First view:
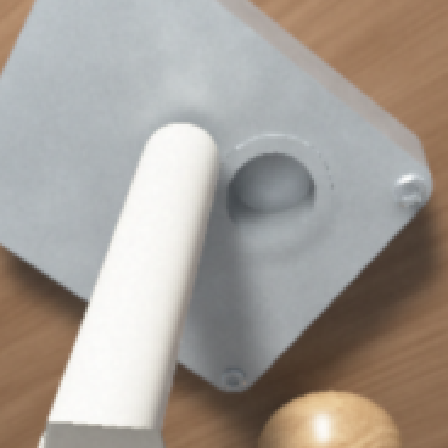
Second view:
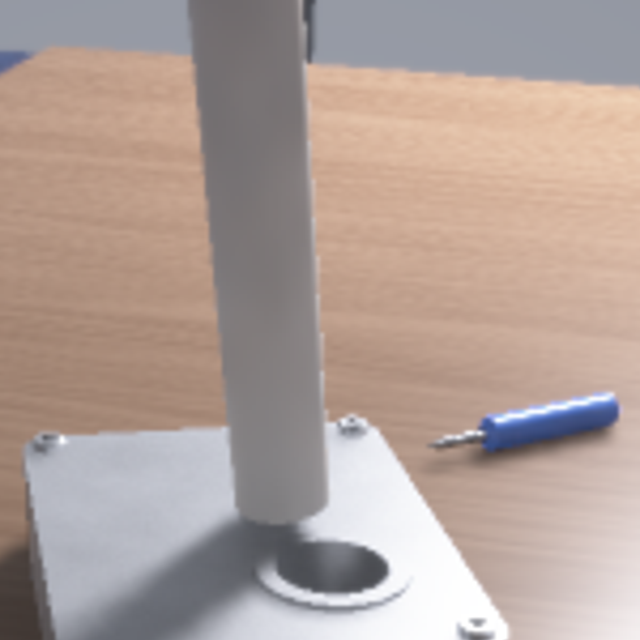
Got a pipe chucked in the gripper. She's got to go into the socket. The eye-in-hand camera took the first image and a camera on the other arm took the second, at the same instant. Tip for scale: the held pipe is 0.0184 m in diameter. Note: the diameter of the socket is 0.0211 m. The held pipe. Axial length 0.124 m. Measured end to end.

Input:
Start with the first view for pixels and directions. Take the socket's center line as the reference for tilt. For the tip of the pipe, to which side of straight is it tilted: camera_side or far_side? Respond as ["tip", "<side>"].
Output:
["tip", "camera_side"]
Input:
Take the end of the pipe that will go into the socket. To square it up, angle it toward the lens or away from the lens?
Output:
Away from the lens
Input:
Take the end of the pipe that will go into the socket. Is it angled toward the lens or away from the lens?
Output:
Toward the lens
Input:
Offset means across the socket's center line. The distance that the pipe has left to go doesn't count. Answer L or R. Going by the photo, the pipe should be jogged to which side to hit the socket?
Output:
R
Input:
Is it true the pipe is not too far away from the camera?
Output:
Yes
